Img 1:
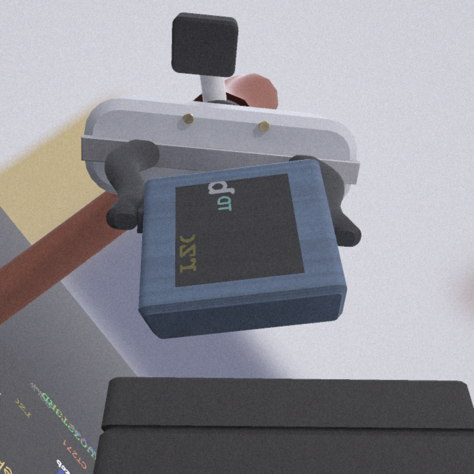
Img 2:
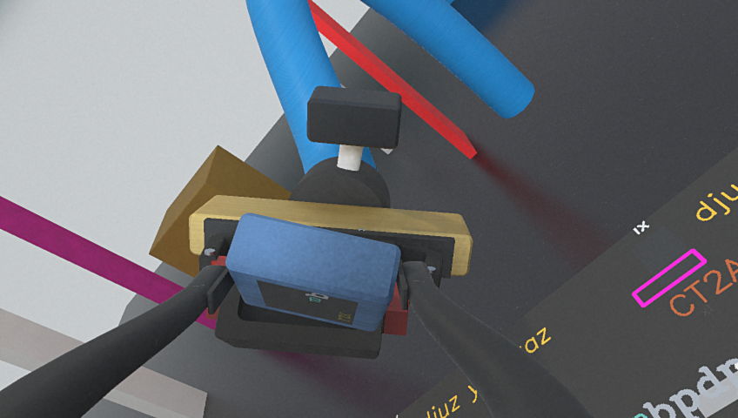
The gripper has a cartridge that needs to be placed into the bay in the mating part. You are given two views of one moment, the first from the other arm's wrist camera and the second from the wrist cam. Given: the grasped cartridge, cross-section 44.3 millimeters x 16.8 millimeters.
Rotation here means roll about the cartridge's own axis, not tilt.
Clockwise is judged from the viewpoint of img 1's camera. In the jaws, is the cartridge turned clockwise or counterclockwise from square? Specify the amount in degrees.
counterclockwise, 13 deg
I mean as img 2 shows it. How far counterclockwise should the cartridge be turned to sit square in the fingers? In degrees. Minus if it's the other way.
13
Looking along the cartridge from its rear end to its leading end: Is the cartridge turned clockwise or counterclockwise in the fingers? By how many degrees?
clockwise, 13 deg
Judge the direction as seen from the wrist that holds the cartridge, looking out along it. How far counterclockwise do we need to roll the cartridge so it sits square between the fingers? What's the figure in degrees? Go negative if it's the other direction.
13
